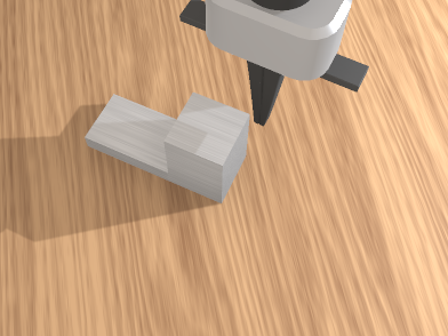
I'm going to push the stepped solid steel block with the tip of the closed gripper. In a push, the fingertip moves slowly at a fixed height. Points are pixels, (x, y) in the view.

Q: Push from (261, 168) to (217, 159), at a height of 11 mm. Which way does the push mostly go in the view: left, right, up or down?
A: left

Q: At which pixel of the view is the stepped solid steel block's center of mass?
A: (188, 145)

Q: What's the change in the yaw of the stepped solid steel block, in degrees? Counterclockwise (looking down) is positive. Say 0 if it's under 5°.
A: 0
